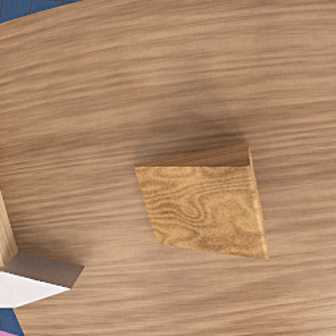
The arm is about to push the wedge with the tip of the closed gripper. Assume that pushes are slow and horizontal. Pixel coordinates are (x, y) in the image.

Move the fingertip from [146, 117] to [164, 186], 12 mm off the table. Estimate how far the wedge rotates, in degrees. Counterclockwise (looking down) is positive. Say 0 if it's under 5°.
23

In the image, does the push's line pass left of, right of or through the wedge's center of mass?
Left of it

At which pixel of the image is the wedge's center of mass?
[215, 201]

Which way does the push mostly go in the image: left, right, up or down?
down
